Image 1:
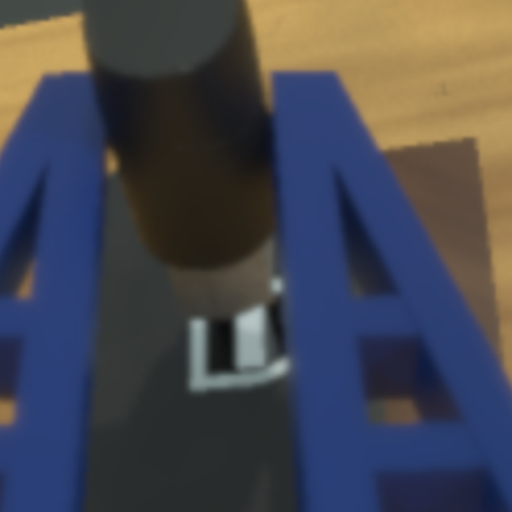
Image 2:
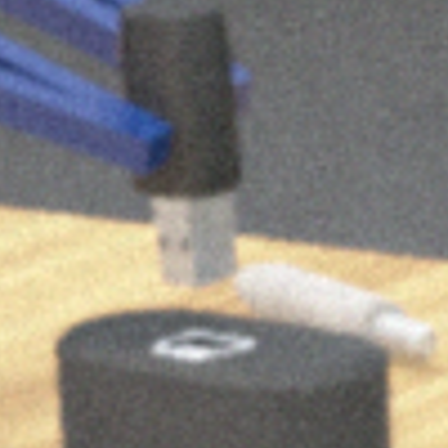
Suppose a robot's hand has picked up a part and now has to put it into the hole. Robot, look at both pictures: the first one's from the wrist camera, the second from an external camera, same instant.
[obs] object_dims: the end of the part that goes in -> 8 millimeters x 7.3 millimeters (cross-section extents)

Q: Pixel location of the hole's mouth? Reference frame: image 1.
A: (248, 329)
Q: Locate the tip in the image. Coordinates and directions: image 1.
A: (228, 276)
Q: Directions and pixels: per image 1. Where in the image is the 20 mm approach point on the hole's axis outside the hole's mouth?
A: (200, 201)
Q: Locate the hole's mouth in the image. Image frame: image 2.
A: (199, 346)
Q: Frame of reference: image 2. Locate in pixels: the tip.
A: (196, 279)
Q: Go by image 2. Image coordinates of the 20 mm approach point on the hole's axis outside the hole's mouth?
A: (191, 190)
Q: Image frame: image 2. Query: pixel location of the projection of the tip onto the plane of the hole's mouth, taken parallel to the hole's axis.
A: (200, 346)
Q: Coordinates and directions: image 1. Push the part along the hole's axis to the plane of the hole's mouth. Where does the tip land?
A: (248, 328)
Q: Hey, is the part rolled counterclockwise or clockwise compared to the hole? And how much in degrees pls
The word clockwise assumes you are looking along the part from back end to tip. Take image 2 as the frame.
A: 1° counterclockwise
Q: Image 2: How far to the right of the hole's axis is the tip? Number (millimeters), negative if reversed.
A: 0.1
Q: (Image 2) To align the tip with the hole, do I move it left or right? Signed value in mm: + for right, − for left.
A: -0.1
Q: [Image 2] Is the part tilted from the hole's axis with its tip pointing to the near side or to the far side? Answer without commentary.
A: Far side
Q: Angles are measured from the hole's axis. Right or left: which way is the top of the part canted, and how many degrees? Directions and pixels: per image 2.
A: Left, 2 degrees
